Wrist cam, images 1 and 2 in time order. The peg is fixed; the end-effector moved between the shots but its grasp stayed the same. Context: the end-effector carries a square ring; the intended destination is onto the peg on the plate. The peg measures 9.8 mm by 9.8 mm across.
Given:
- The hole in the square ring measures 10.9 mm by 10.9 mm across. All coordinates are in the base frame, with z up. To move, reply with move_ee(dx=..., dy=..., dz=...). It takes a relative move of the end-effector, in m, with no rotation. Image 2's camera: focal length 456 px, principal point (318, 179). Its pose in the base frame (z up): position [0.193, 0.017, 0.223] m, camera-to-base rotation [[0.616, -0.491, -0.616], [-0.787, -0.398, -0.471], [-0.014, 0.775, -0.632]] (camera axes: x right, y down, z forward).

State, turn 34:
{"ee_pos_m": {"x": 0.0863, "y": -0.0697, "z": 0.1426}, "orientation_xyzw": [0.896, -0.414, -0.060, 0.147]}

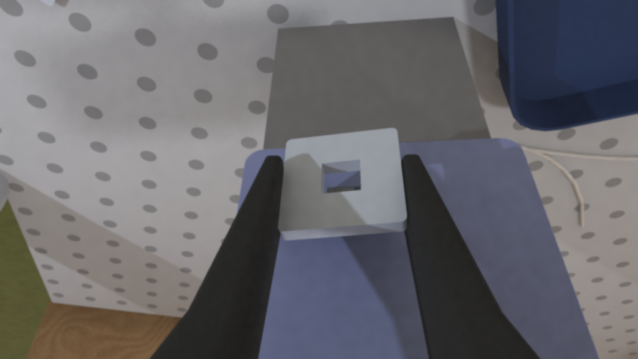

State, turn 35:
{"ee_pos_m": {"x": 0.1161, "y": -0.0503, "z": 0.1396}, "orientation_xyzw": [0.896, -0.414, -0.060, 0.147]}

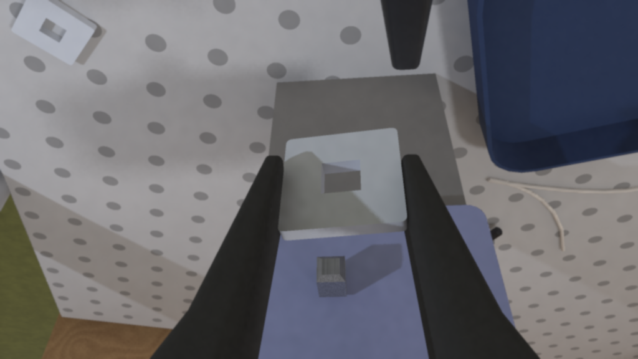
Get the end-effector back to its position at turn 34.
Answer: move_ee(dx=-0.0298, dy=-0.0194, dz=0.0030)
